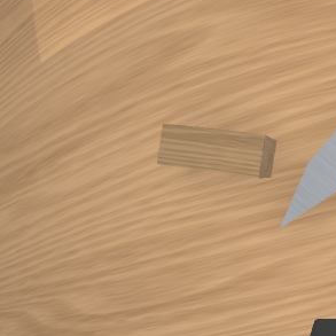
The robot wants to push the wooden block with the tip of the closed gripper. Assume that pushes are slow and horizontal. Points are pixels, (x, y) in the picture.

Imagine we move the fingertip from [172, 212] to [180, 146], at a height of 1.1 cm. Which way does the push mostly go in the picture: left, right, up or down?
up

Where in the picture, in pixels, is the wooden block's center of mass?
[218, 151]

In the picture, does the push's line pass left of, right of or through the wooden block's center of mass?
Left of it

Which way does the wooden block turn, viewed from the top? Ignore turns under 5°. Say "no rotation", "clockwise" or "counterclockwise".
clockwise
